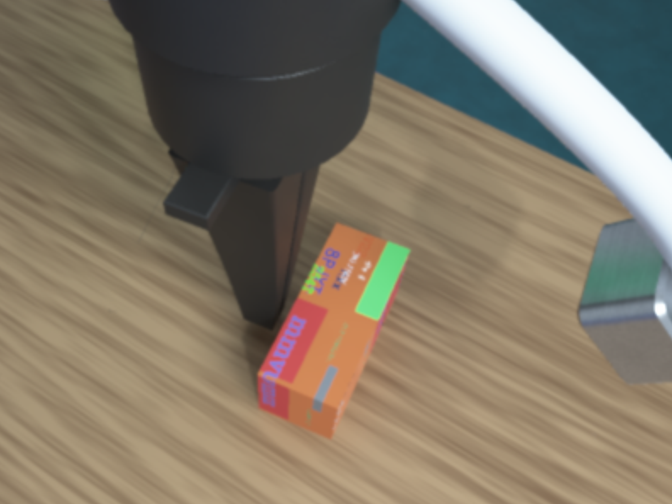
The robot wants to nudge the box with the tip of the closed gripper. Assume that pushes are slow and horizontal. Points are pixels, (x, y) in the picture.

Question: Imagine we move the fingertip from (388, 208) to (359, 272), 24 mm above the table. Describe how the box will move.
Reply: It slides along with almost no turn.
